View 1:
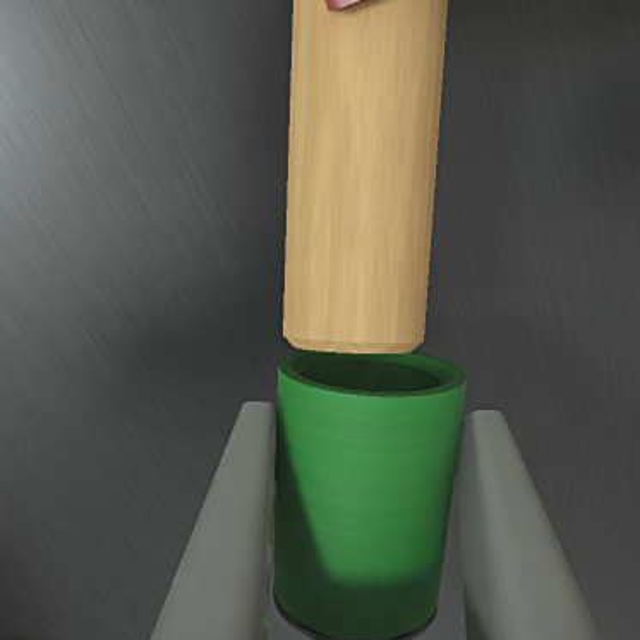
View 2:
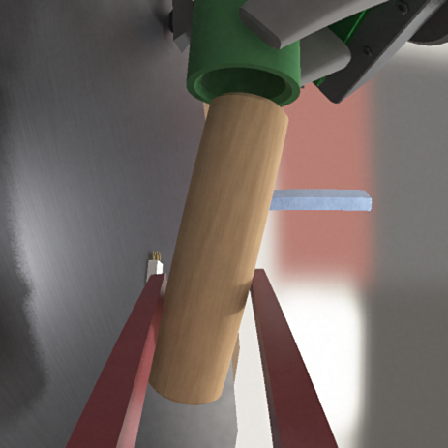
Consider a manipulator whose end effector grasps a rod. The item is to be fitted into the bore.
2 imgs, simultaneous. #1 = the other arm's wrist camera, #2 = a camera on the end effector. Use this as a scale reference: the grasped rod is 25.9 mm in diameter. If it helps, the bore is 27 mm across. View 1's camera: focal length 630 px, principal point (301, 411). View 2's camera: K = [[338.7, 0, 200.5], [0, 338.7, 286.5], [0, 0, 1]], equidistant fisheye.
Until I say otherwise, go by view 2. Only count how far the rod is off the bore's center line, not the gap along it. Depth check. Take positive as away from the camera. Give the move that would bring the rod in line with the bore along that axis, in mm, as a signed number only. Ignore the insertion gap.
-4.3

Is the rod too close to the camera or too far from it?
Too far

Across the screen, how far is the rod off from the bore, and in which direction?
2.6 mm to the right

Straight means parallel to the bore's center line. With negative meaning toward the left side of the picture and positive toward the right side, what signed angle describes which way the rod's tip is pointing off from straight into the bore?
+9°
